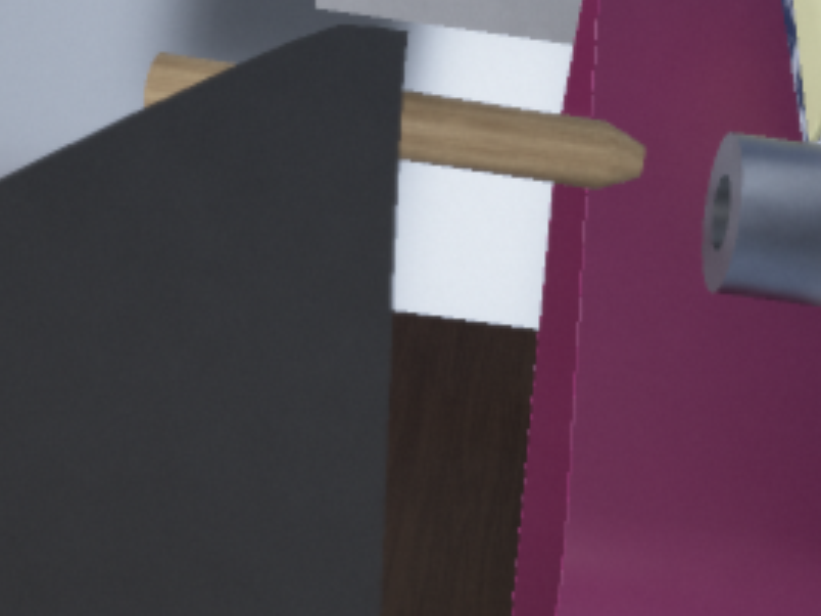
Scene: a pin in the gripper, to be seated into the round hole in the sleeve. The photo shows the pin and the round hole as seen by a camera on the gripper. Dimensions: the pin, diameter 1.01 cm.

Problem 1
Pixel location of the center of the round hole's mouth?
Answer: [720, 211]
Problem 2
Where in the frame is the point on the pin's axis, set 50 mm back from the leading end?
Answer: [298, 108]
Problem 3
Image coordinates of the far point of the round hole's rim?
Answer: [712, 209]
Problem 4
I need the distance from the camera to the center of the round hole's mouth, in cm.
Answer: 13.6 cm
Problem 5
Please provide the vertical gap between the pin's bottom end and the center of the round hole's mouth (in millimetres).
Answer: 10.0 mm
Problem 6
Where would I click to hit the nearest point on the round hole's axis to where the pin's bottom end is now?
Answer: [647, 201]
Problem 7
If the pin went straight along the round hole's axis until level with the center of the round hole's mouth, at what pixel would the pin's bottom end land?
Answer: [708, 170]
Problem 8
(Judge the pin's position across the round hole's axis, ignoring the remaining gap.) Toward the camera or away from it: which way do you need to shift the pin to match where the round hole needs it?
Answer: Toward
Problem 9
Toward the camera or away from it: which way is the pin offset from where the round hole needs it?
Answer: Away
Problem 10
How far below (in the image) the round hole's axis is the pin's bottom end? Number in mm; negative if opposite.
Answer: -5.4
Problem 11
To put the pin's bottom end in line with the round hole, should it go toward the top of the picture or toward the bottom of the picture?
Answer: Down
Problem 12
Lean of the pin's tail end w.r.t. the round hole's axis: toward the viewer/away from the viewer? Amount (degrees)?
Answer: Toward, 1 degree
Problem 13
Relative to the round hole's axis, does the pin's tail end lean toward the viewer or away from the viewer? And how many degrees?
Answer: Toward, 1 degree
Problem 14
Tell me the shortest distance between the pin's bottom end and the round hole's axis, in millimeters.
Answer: 13.2 mm
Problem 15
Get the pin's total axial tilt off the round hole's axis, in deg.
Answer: 2 degrees
